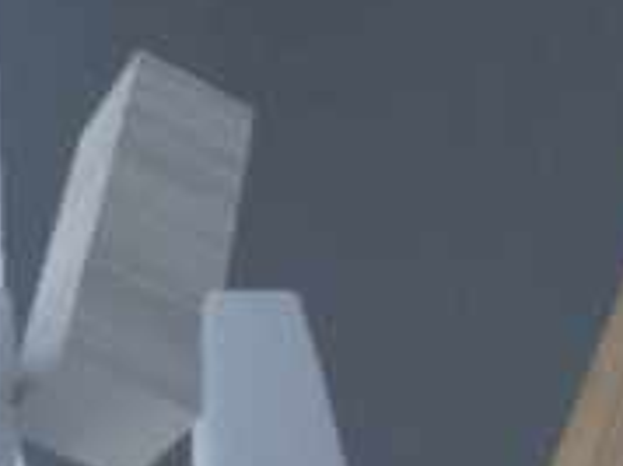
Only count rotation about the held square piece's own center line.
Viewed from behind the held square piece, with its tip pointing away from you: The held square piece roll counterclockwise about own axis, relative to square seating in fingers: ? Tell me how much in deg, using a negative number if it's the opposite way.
-26
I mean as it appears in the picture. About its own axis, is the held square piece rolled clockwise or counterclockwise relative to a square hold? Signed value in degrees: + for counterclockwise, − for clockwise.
-26
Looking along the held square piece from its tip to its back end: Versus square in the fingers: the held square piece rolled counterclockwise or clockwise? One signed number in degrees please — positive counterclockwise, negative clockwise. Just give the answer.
26
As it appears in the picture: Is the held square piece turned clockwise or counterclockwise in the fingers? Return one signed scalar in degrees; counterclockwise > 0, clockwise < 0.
-26
